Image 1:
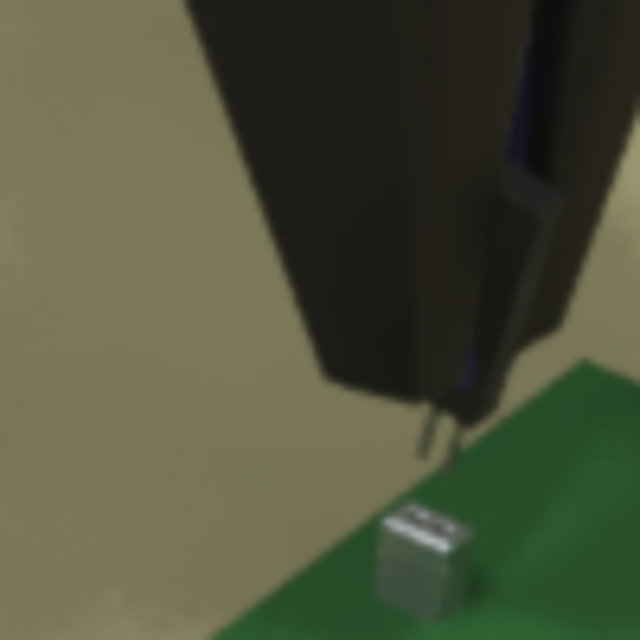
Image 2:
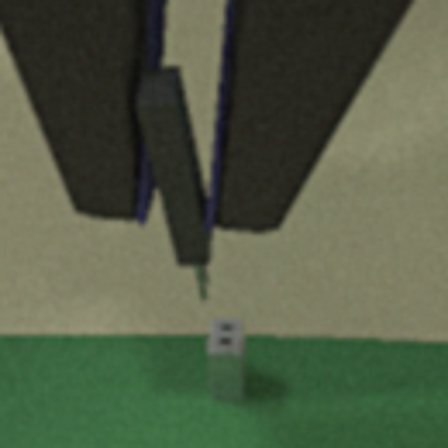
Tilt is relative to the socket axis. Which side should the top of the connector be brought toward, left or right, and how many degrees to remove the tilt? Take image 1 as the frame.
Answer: Left, 7°

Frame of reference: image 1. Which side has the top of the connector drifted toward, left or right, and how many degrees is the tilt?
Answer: Right, 7°

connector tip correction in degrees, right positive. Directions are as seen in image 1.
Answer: 7

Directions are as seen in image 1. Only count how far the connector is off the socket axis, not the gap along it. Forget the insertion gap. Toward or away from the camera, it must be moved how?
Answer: Away from the camera

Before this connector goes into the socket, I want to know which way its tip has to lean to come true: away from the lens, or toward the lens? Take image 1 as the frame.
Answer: Toward the lens

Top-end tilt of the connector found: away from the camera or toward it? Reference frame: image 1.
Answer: The top end is tilted 11° toward the camera.
